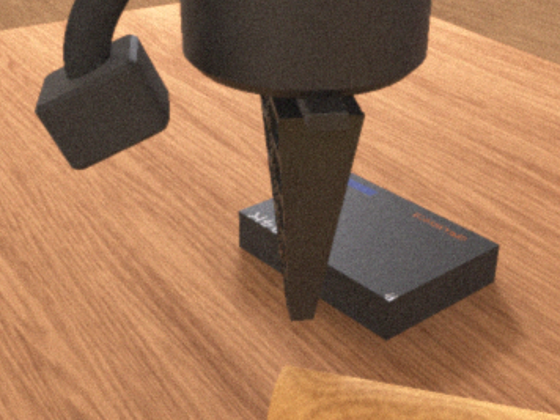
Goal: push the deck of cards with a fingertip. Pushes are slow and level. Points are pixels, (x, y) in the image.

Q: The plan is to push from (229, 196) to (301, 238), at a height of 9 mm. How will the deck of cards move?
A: It slides, and turns counterclockwise by about 15° (seen from above).
